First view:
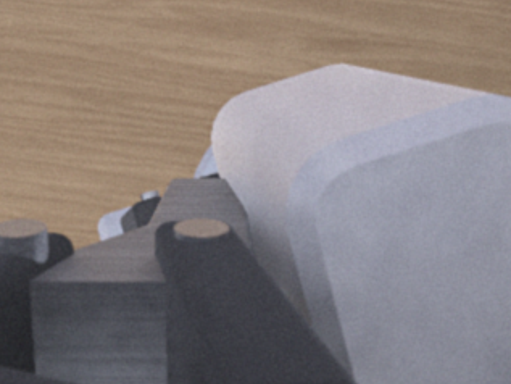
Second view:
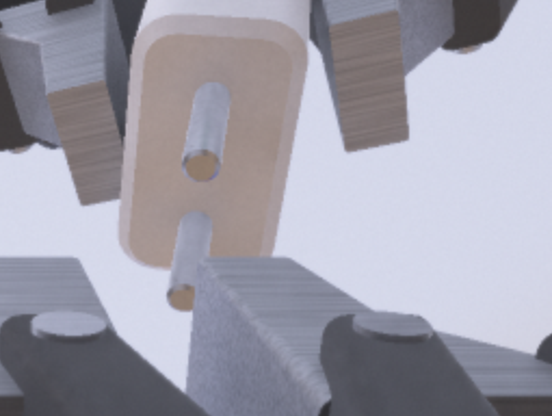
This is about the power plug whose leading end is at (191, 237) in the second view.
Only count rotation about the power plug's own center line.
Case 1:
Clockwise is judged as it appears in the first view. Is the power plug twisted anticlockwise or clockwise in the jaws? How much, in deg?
16.5° anticlockwise
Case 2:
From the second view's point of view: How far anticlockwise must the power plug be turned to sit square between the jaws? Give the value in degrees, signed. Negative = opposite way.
16.5
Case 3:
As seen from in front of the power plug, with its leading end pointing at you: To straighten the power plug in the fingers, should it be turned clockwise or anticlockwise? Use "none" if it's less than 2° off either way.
anticlockwise
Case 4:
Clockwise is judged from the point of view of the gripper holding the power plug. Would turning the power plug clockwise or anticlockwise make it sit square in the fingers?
clockwise
